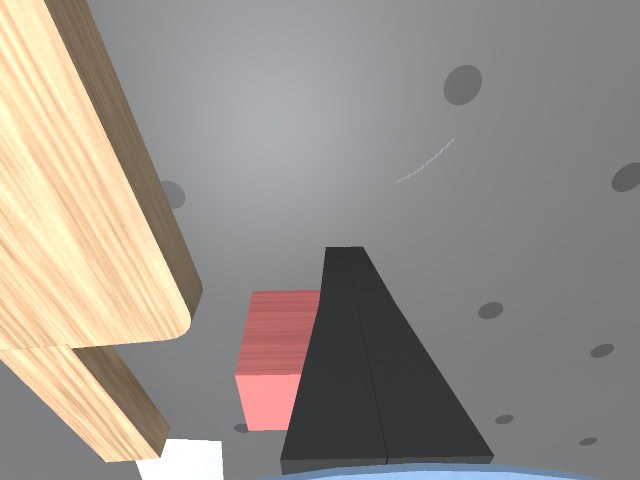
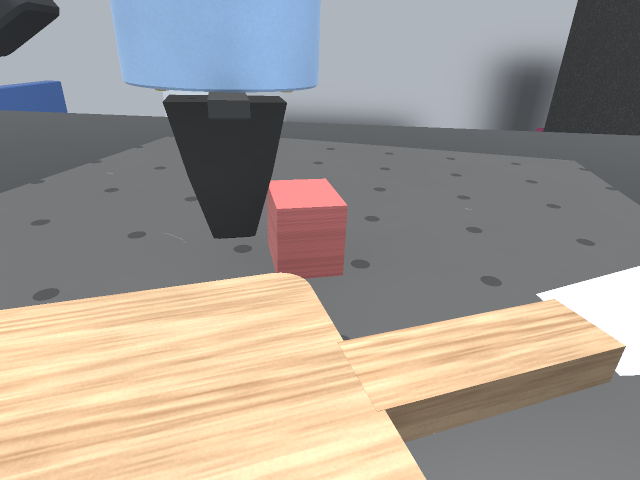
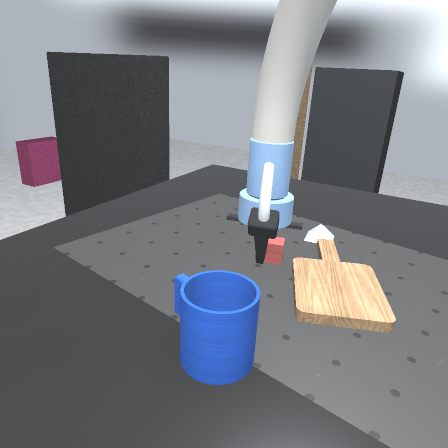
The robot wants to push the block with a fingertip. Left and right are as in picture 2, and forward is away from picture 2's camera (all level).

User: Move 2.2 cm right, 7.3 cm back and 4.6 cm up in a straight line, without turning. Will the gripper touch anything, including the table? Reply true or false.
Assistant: false
